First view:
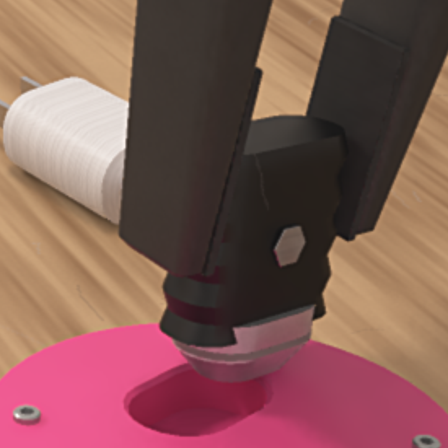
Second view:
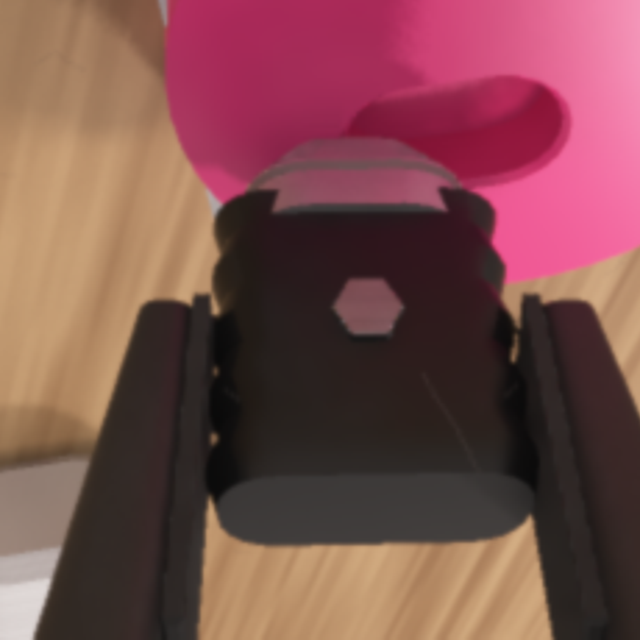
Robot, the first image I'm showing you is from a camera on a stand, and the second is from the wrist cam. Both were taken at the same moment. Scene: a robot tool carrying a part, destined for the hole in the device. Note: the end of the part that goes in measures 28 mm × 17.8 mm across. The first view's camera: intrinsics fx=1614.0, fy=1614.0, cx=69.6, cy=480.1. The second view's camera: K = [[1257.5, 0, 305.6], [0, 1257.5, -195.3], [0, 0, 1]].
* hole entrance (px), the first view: [199, 397]
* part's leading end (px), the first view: [238, 365]
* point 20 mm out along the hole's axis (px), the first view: [211, 294]
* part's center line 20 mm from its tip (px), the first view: [250, 261]
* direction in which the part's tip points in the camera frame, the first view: [-0.05, 0.88, 0.47]
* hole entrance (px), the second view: [455, 138]
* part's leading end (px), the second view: [350, 167]
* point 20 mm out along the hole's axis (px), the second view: [485, 268]
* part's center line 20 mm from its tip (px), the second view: [360, 307]
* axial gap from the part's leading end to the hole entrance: 0.7 mm
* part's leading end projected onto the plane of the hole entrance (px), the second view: [350, 163]
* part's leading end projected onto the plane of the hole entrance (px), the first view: [238, 368]
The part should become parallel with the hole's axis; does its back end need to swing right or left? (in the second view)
right
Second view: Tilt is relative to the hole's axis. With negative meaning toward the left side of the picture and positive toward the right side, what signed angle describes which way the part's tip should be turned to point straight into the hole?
-3°
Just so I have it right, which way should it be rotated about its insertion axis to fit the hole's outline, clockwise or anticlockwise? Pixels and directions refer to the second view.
Anticlockwise
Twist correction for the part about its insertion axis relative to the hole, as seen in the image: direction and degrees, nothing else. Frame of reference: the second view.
counterclockwise 9°
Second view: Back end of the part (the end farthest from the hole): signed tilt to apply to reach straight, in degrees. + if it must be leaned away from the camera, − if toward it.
-3°
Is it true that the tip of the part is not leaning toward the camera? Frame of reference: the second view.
No
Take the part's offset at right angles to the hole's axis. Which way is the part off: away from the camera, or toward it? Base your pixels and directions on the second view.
away
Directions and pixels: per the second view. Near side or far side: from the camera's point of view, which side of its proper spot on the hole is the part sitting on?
Far side
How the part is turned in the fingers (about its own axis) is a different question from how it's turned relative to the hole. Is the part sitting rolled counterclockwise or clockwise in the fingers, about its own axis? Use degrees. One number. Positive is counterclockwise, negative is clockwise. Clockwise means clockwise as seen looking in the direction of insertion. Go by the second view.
-1
